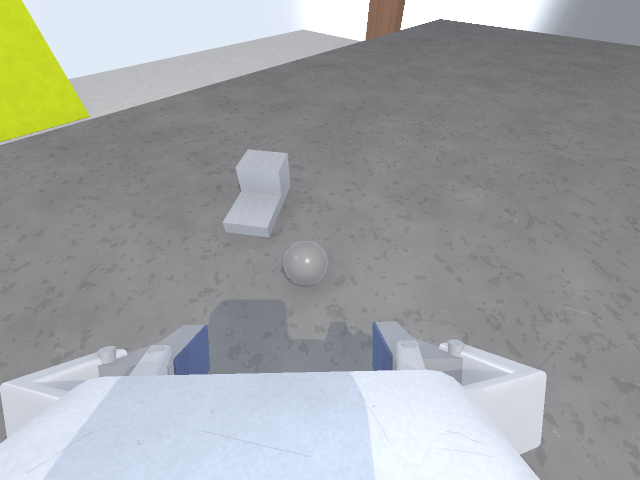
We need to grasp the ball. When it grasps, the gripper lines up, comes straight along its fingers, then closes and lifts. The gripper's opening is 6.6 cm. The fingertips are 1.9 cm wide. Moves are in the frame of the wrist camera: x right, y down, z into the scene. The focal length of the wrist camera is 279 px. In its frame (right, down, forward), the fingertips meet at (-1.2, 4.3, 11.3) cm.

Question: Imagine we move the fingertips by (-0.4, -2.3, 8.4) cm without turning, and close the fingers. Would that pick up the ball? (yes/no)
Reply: yes
